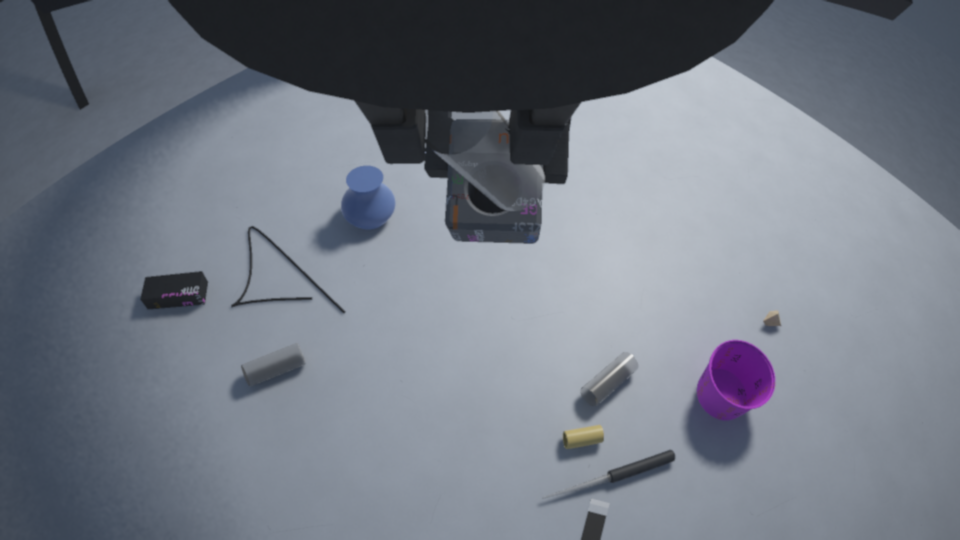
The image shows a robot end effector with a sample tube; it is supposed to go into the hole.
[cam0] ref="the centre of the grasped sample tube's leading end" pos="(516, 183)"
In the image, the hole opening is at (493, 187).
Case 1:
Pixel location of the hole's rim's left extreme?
(467, 189)

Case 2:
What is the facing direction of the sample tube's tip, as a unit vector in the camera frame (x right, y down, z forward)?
[0.35, 0.17, 0.92]

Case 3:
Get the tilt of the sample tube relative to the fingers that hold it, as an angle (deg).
21.9

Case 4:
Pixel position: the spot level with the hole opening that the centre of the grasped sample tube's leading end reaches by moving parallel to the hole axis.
(516, 208)

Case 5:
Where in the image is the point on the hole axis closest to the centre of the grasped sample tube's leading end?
(489, 159)

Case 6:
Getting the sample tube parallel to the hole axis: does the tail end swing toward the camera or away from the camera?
toward

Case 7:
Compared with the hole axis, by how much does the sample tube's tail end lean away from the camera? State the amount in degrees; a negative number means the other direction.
2.0

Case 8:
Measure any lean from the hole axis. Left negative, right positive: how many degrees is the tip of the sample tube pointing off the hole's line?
16.6°

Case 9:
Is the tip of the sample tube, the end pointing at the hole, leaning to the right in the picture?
Yes

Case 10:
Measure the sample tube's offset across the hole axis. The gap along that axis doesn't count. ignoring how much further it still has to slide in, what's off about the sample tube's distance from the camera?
it's too close

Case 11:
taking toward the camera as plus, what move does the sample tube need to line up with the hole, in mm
-9.0 mm

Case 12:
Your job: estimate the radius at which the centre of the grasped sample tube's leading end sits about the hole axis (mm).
12.4
